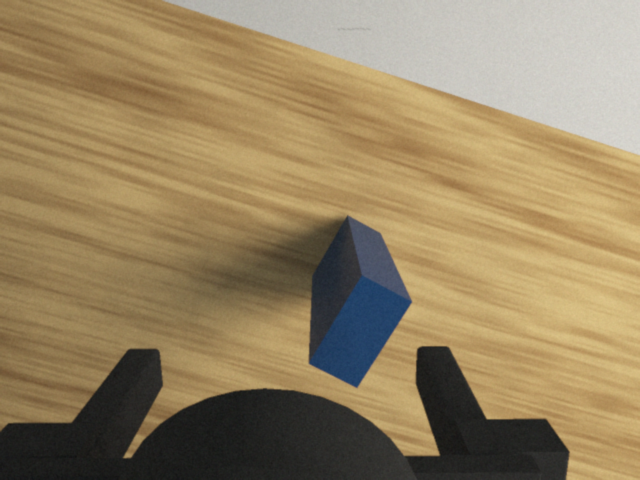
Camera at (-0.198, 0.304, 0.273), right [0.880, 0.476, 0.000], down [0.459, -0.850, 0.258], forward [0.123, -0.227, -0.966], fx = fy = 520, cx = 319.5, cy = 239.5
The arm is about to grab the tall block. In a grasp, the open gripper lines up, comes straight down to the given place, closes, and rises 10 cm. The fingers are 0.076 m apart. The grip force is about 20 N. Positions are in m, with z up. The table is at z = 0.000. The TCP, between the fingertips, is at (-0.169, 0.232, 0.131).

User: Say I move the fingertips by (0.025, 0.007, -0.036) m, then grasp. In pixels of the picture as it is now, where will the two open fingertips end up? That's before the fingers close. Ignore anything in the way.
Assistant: (261, 332) and (465, 331)

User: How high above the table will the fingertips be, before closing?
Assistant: 0.095 m

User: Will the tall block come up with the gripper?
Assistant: Yes
